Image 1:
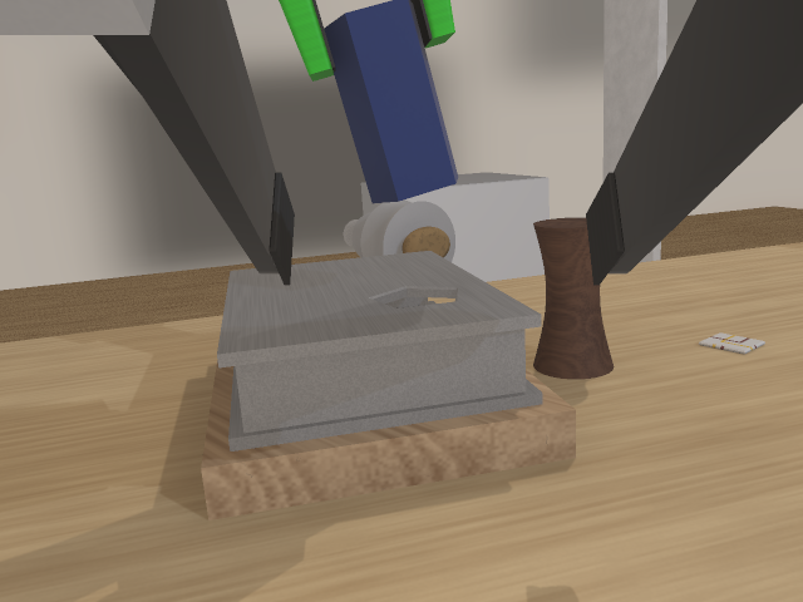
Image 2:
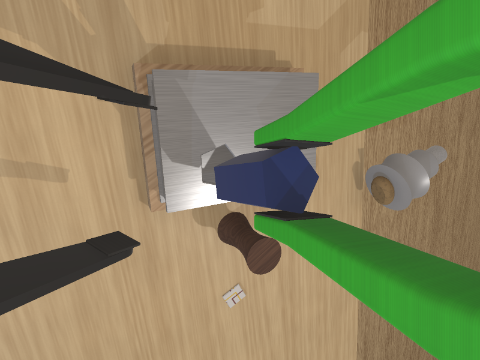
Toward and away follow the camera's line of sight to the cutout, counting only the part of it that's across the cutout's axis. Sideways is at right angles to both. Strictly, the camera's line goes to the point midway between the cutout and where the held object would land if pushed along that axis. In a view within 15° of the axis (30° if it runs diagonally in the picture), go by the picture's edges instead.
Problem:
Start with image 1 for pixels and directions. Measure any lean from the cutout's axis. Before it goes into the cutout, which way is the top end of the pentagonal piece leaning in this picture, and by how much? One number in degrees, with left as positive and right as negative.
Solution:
12°
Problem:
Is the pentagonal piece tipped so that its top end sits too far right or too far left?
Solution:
left
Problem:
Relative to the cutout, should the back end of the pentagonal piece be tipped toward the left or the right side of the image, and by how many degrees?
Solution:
Toward the right side, 12 degrees
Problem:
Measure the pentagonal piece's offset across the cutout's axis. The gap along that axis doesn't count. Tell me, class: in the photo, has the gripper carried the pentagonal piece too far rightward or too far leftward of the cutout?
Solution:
It has carried it too far rightward.
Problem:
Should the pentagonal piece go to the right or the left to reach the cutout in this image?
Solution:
The left
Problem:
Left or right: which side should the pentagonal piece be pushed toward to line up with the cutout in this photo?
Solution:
left
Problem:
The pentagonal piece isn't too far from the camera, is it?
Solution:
No, it isn't.
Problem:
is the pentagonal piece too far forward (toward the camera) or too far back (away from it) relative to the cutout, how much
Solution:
too far forward, 3 mm
